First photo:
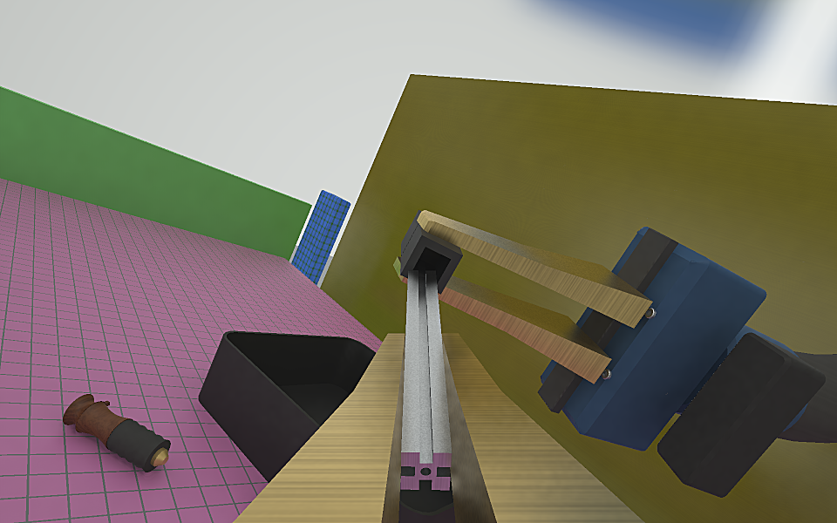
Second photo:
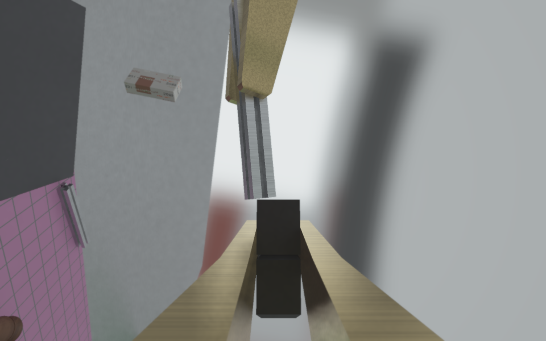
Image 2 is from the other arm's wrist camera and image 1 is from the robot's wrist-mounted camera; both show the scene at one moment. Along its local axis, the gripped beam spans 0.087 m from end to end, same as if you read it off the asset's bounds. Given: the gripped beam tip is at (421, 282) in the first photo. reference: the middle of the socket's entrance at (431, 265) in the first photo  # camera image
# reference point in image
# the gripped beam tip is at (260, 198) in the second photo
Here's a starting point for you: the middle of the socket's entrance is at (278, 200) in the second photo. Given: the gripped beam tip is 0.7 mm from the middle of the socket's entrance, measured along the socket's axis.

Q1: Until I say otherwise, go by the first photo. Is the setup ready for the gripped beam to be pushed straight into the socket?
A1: No. Swing the gripped beam's tail end 5.1° toward the viewer, pivoting on its tip. Turn it 26.2° clockwise, as seen from its tail end. Move the gripped beam 4 mm to the right and 6 mm toward the viewer. Then guide it straight in.
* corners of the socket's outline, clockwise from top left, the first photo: (425, 246), (451, 259), (437, 283), (412, 271)
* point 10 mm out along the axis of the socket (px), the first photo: (432, 274)
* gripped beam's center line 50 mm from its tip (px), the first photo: (423, 363)
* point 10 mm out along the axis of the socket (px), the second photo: (277, 176)
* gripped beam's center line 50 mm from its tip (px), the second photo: (250, 82)
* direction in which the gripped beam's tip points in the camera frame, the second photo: [0.09, 0.99, -0.09]
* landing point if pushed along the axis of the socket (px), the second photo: (260, 200)
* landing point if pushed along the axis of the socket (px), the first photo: (421, 282)

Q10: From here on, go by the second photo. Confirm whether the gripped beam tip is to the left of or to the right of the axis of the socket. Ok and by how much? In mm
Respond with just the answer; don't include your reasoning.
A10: left, 7 mm

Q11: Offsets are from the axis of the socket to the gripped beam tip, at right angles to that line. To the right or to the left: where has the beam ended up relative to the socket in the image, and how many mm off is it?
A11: To the left, 7 mm

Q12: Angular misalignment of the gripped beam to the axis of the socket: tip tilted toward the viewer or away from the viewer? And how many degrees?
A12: away, 1.3°
